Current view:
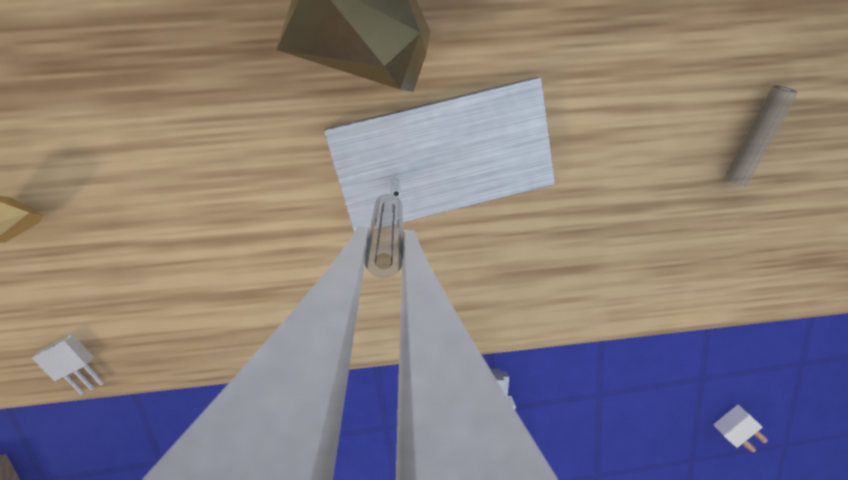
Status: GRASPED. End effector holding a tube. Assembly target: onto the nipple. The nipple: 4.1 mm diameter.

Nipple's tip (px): (396, 193)
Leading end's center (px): (388, 207)
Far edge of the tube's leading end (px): (390, 220)
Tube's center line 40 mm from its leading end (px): (383, 259)
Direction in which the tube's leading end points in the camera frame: [-0.04, -0.38, 0.92]
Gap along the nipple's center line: 20.3 mm
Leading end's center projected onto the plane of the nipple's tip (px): (386, 191)
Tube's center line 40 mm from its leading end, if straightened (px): (393, 253)
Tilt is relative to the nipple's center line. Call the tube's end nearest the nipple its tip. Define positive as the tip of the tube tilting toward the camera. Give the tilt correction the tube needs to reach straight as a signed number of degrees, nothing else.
-1.7
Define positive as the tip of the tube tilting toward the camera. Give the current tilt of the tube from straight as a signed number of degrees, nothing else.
1.7
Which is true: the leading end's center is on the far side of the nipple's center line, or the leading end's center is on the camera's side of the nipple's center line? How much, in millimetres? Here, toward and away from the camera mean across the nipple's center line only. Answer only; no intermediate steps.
Camera's side, 1.4 mm
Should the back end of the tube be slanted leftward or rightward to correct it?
It should be slanted rightward.
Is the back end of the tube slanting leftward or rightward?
It slants leftward.
